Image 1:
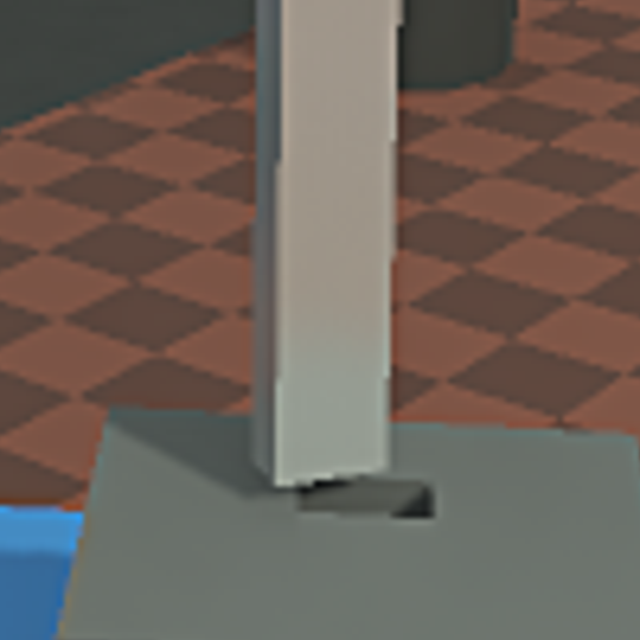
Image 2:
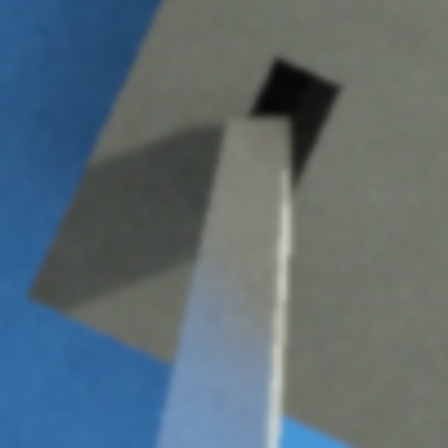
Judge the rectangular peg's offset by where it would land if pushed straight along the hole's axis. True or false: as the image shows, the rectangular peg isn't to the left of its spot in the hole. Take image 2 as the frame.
False
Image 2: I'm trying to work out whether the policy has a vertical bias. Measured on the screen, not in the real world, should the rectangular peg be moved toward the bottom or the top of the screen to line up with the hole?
Top
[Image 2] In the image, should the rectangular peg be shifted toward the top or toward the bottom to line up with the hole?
Toward the top
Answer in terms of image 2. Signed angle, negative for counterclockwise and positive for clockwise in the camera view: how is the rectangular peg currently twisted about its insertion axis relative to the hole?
-25°
